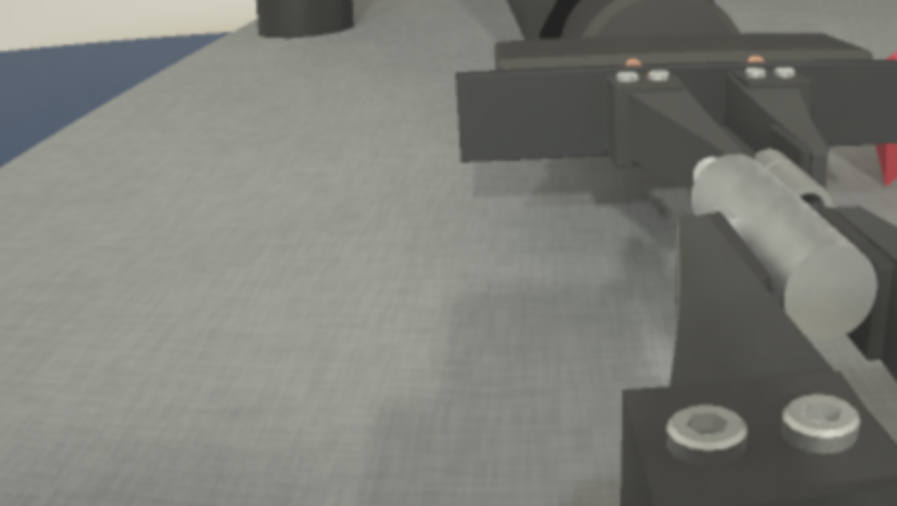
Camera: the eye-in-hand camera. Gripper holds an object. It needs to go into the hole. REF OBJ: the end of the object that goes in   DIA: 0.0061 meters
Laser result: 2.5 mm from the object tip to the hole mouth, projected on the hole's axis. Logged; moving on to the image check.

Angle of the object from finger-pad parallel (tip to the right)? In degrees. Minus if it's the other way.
0
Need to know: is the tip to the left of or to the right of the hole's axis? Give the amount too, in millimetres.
left, 19.4 mm
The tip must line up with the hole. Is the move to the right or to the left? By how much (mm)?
right, 19.4 mm
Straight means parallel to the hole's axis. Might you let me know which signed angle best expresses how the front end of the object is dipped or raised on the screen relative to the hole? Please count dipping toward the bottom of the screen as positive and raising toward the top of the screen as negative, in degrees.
+3°
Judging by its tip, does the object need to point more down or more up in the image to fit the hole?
up
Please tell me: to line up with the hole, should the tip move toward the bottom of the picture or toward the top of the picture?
down
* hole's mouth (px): (808, 210)
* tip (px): (710, 175)
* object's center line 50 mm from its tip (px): (812, 274)
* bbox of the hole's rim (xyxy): [791, 193, 825, 228]
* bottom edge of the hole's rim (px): (806, 228)
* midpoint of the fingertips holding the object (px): (766, 251)
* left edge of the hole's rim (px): (791, 210)
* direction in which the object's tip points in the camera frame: [-0.01, -0.27, 0.96]
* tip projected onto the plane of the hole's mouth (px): (706, 170)
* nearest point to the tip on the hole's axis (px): (813, 215)
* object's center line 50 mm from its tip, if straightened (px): (810, 295)
